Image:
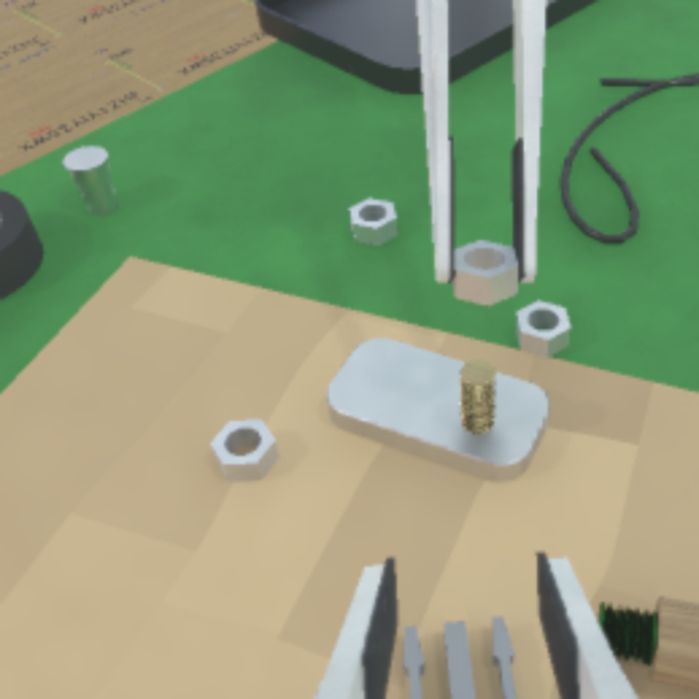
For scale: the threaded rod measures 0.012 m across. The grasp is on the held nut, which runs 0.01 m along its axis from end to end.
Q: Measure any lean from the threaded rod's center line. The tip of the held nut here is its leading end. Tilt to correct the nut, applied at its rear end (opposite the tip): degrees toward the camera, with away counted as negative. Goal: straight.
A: 8°
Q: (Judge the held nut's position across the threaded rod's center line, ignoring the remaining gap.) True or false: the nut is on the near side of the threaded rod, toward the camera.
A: False
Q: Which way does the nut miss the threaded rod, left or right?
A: right
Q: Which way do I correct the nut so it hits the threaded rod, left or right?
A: left
